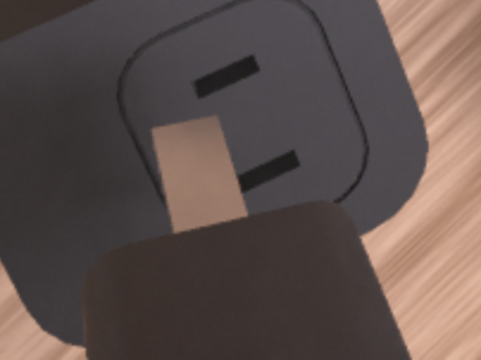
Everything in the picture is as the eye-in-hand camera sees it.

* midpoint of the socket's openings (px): (246,124)
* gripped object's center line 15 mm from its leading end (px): (217,303)
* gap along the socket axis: 9.6 mm
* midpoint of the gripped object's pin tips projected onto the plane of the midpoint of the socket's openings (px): (178,122)
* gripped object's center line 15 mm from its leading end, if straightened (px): (204,293)

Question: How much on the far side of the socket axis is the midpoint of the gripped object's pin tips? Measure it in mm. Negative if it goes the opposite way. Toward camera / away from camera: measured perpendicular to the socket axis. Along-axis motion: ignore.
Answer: -2.5

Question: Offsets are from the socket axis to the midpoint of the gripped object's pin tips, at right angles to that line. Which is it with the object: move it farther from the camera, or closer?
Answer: Move it farther from the camera, 2.5 mm.

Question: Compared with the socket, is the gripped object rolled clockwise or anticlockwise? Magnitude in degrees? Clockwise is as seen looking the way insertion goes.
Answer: clockwise, 18°

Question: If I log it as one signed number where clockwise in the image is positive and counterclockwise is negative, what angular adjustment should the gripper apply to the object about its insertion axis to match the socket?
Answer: -18°

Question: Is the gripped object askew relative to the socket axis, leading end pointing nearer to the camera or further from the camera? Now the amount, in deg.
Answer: nearer, 6°

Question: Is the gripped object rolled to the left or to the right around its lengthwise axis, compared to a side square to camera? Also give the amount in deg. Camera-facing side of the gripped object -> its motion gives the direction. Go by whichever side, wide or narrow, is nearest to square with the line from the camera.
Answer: right, 9°

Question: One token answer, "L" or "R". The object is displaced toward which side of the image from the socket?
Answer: L

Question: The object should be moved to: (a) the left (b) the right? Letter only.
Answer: b

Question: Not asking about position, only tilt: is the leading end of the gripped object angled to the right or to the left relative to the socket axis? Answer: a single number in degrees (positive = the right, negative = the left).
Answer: -4

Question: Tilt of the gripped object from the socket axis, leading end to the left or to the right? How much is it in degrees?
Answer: left, 4°
